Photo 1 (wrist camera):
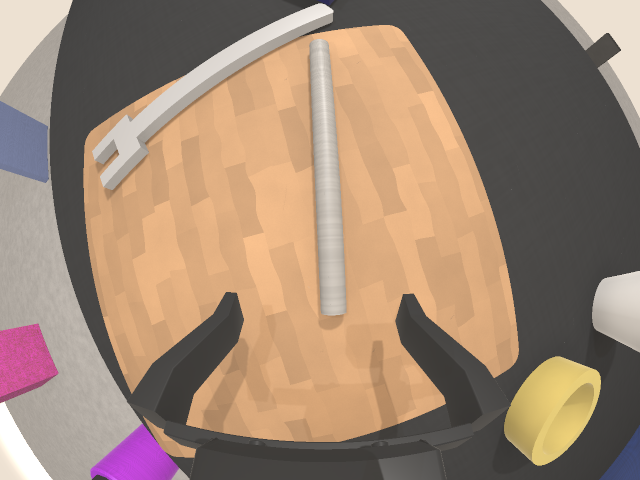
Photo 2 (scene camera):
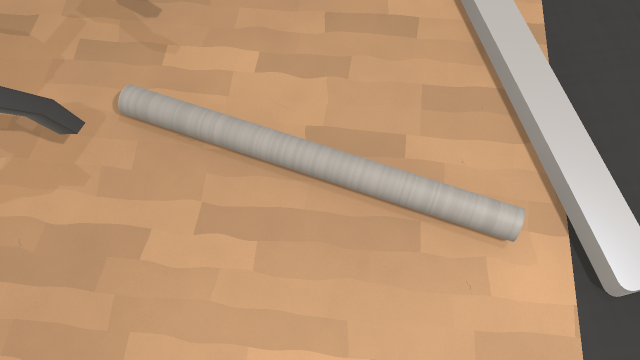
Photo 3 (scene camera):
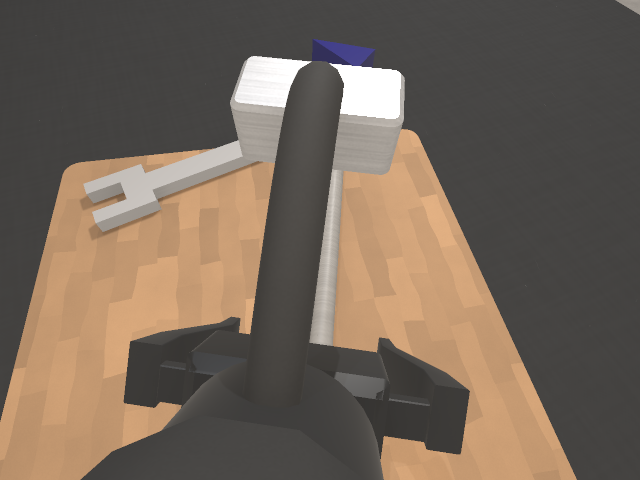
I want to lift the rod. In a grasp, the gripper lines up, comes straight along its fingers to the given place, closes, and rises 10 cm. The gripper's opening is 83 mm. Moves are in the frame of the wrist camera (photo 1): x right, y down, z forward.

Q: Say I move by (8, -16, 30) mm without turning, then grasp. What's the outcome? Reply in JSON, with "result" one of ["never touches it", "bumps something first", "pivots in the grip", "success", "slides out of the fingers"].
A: {"result": "success"}

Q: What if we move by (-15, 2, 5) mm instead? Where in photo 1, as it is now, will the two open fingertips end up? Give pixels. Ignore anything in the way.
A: (218, 306) and (368, 311)
